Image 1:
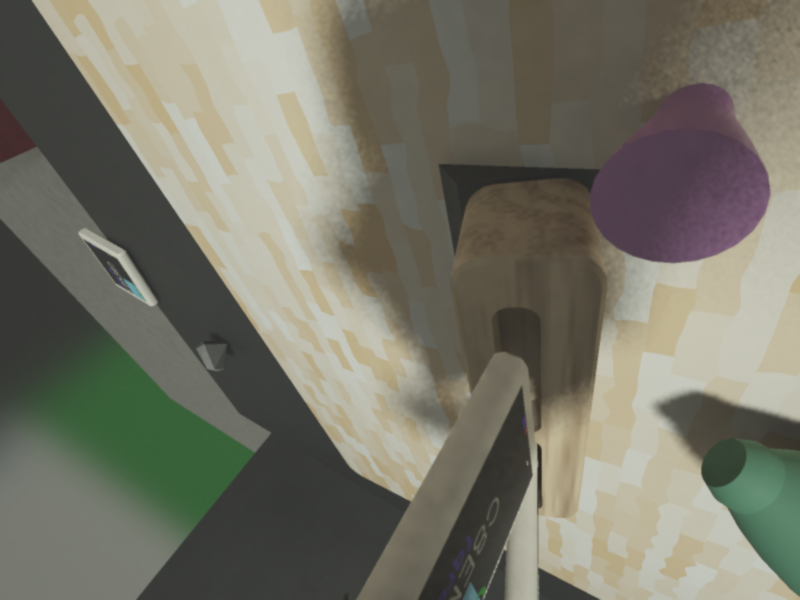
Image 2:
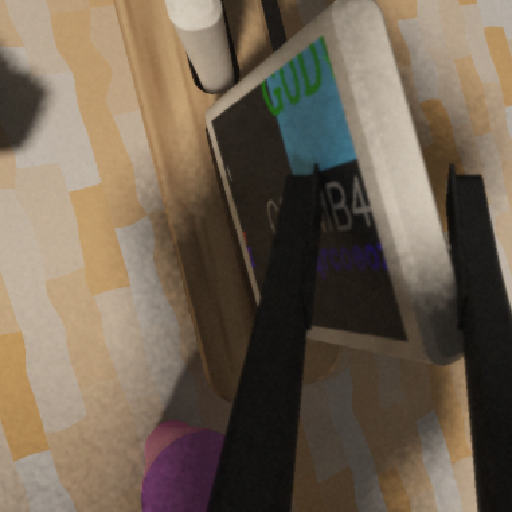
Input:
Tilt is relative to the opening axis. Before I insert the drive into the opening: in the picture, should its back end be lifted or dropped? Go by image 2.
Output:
Dropped
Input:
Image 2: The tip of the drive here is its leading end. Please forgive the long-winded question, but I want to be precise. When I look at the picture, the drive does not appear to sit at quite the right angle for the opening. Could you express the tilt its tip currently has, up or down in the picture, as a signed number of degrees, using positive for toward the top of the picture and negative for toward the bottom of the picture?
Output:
-6.1°
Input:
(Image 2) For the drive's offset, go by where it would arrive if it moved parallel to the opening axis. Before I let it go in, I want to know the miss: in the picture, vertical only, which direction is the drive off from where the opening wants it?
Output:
Up
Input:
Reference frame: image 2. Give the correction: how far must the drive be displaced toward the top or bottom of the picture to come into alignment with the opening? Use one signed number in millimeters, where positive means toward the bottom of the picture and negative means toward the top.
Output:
+2 mm
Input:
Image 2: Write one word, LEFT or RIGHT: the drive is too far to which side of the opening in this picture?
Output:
LEFT
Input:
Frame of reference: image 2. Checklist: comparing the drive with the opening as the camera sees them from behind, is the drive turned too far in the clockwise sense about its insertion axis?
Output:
No
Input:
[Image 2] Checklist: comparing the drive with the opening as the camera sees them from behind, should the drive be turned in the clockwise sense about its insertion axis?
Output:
Yes
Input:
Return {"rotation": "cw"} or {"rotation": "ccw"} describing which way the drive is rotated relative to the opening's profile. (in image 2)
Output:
{"rotation": "ccw"}
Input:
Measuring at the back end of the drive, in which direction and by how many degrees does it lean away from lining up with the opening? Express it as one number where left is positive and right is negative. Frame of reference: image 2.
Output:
-19.0°
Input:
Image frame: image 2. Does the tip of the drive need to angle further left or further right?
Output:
Further right
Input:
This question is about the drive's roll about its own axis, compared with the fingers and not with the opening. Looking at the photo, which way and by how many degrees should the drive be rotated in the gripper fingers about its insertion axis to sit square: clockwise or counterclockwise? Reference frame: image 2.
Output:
clockwise, 18.2°
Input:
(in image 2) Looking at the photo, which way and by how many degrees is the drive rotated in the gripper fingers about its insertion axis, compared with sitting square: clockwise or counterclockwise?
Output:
counterclockwise, 18.2°
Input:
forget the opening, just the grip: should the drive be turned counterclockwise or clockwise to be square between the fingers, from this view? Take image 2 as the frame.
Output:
clockwise
